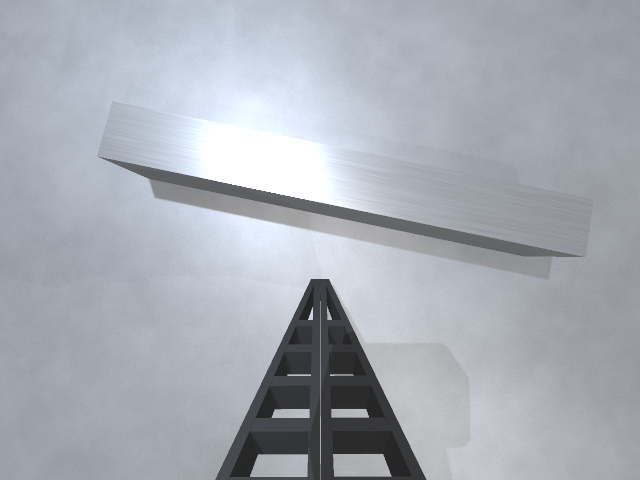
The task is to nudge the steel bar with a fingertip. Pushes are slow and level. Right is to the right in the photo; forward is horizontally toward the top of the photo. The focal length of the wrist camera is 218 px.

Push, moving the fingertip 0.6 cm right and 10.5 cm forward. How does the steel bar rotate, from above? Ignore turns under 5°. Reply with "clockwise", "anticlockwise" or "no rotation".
clockwise
